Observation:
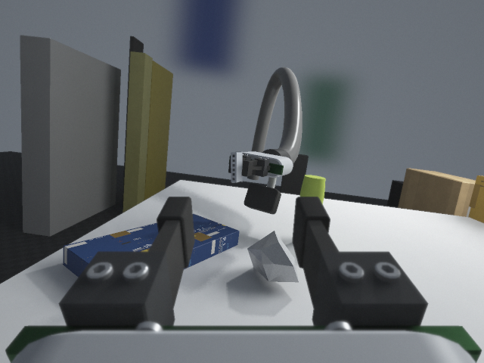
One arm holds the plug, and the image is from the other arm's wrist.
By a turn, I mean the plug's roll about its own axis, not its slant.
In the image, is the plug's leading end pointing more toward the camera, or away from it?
Toward
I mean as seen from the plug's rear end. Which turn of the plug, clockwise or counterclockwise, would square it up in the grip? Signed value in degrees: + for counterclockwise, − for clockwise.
8.4
